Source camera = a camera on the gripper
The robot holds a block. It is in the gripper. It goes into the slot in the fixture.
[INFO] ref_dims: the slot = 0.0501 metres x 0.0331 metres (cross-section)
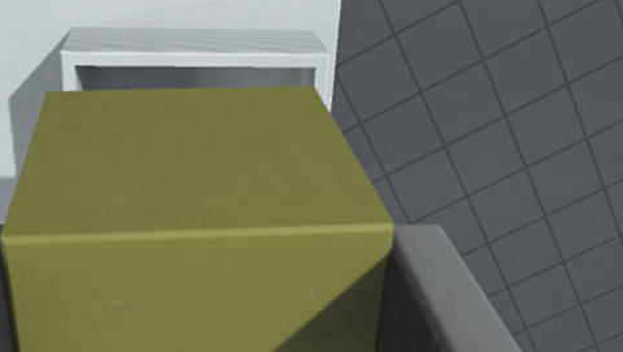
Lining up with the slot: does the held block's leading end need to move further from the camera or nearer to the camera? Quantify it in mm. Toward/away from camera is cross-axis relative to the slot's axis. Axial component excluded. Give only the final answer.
3.4 mm further
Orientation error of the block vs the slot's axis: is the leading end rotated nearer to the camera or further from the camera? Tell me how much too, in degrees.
1.9° nearer
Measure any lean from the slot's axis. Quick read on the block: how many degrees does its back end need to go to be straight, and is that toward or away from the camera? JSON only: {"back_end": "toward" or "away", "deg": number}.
{"back_end": "toward", "deg": 1.9}
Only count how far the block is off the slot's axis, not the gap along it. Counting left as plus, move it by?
-2.7 mm
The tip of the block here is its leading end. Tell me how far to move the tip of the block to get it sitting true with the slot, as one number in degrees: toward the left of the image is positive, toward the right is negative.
-2.0°
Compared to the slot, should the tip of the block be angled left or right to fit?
Right.
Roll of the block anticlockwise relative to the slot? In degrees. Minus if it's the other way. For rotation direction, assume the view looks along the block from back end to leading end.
+1.0
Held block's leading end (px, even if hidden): (183, 165)
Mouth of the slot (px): (195, 141)
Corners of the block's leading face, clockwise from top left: (51, 93), (309, 88), (300, 229), (65, 237)
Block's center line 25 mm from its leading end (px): (190, 229)
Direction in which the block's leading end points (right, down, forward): [-0.08, -0.48, 0.87]
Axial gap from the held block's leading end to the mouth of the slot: 21.6 mm
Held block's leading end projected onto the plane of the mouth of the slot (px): (182, 126)
